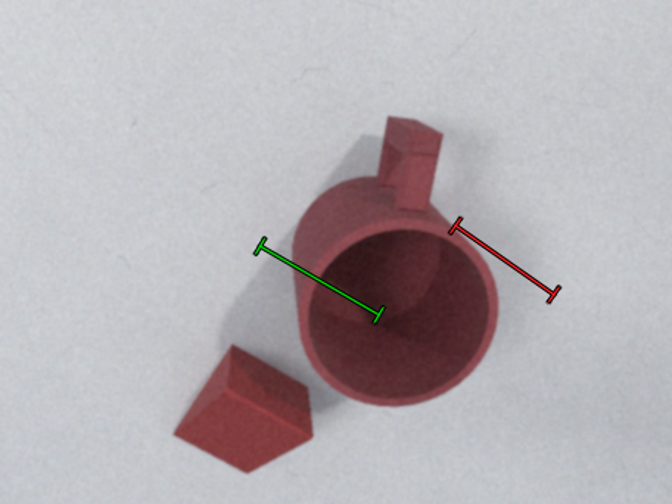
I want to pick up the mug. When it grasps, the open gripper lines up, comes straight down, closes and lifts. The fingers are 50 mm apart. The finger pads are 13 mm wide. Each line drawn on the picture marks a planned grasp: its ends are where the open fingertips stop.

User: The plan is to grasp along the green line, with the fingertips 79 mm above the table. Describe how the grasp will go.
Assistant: It's held firmly, and lifts cleanly.
